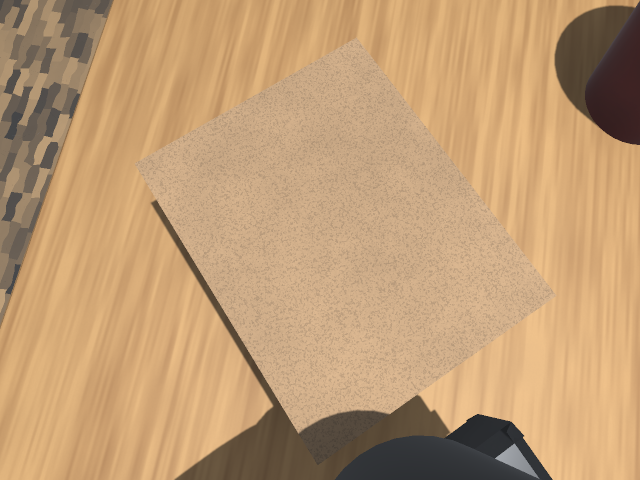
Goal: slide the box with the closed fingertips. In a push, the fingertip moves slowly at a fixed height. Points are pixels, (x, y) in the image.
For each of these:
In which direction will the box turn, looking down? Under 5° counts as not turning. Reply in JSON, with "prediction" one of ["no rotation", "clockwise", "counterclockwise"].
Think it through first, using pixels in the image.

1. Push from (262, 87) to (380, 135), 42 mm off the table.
Center of mass: (334, 253)
Looking along the push, its line passes 68 mm left of the center of mass.
Pushing on the left turns it clockwise.
Answer: {"prediction": "clockwise"}
